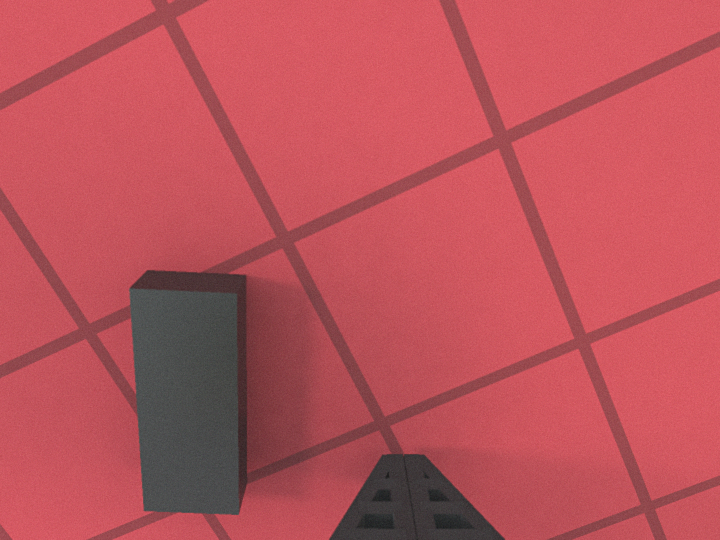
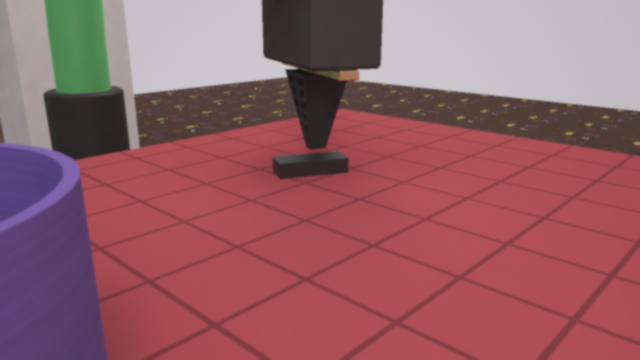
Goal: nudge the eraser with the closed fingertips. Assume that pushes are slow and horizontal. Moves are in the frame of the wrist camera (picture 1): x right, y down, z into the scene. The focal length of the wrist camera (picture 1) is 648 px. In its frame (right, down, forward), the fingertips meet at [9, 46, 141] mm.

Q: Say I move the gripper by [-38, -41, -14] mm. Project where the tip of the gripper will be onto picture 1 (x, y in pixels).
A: [214, 292]

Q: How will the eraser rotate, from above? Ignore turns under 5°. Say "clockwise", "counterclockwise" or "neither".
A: counterclockwise
